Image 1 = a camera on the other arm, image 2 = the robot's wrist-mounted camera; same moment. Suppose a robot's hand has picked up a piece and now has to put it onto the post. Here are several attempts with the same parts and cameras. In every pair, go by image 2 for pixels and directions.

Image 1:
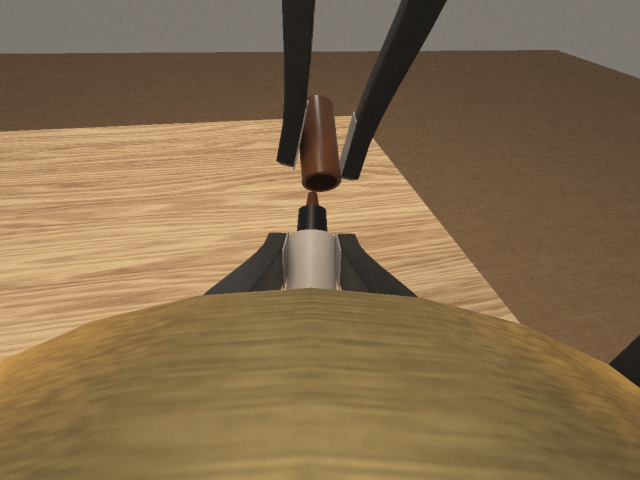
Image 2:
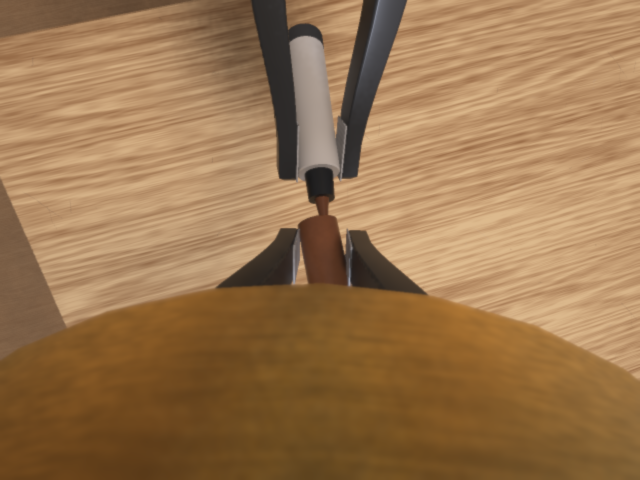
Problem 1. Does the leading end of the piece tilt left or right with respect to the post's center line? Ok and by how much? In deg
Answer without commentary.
left, 5°
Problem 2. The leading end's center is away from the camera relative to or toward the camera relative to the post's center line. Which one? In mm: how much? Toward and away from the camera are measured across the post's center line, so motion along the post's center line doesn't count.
toward, 4.1 mm

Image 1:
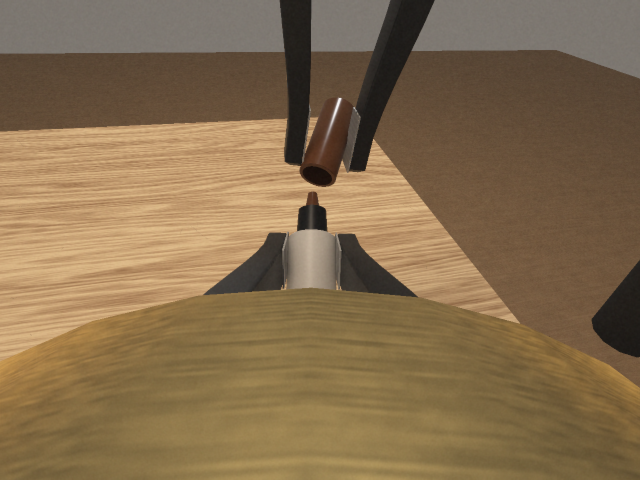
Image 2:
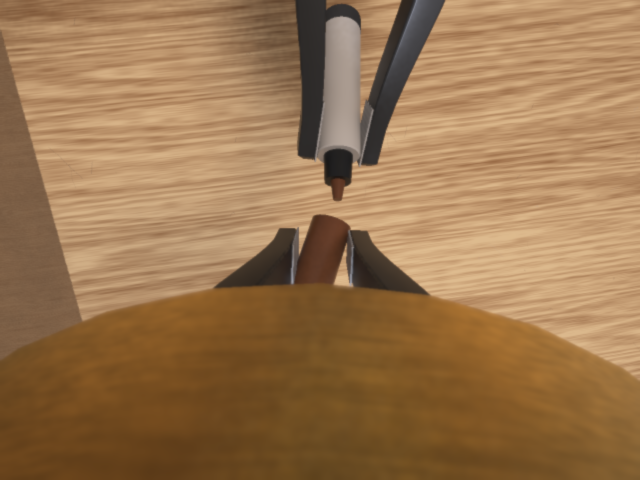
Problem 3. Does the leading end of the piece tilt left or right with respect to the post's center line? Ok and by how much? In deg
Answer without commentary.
right, 16°
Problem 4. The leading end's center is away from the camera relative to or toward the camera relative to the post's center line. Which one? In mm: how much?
away, 1.5 mm

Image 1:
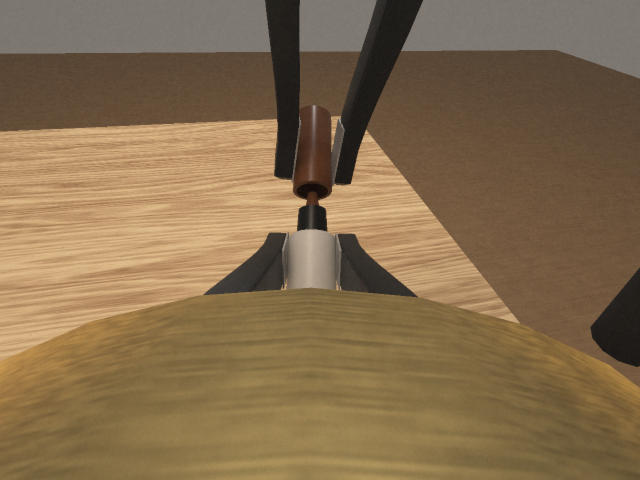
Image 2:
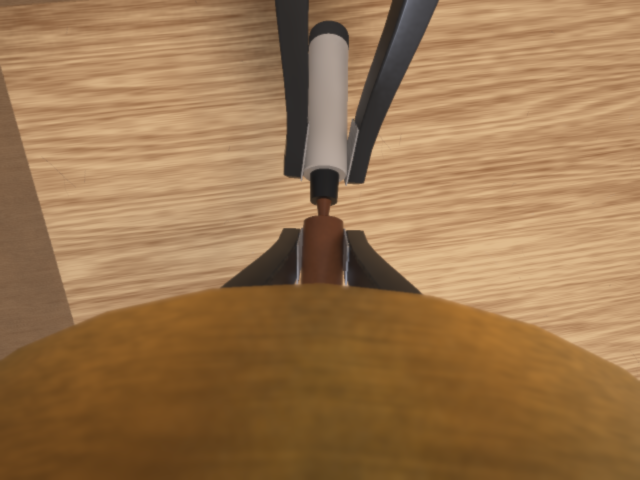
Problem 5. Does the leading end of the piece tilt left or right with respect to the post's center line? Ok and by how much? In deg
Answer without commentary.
0°
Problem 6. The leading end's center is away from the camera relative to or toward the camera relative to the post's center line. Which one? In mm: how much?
toward, 0.1 mm

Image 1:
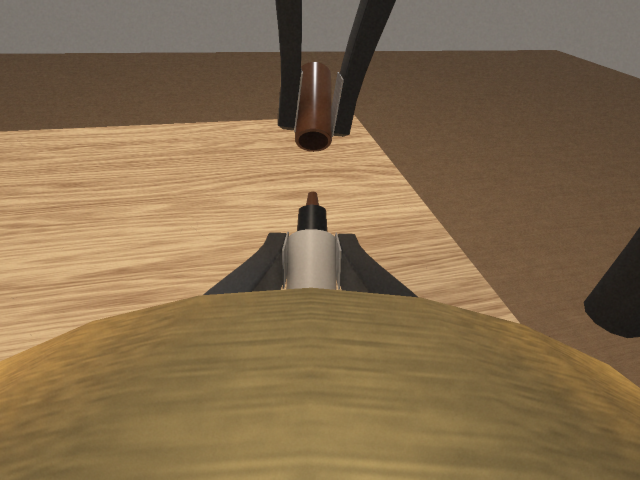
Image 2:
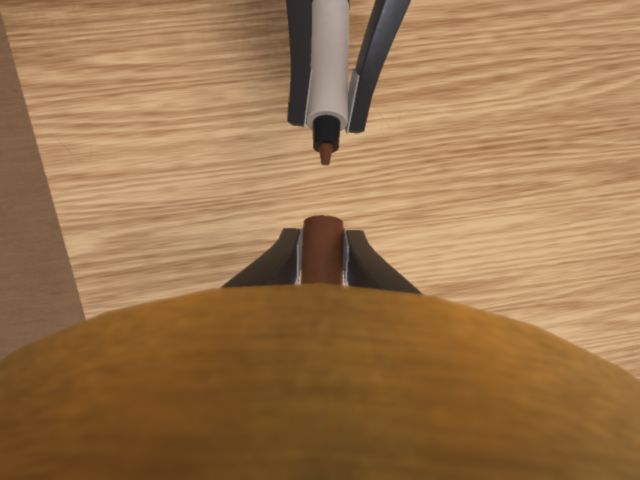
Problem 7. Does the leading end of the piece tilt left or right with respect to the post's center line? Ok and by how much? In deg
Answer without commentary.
0°
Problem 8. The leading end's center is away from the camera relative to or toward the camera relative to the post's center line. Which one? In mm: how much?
0.0 mm
